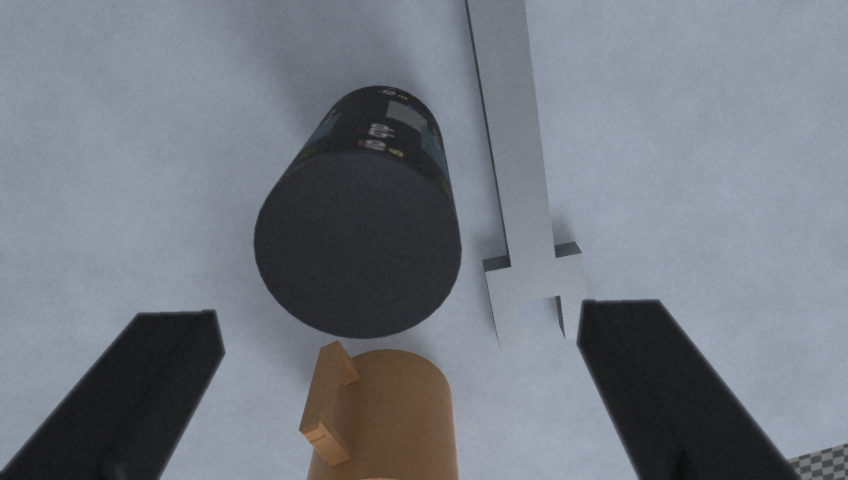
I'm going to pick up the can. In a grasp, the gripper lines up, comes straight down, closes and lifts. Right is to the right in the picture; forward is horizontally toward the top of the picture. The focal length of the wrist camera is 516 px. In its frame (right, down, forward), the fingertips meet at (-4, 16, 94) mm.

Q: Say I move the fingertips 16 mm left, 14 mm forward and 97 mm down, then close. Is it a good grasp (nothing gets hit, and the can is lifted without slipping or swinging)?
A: No

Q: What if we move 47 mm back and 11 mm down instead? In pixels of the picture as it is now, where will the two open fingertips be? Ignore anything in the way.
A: (270, 462) and (539, 454)

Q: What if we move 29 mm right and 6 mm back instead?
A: (384, 356) and (729, 347)

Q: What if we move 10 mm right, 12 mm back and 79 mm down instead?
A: (338, 218) and (534, 213)

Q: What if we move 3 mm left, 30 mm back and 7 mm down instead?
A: (242, 426) and (539, 418)

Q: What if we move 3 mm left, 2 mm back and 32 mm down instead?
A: (256, 258) and (527, 251)

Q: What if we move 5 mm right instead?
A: (251, 330) and (607, 321)
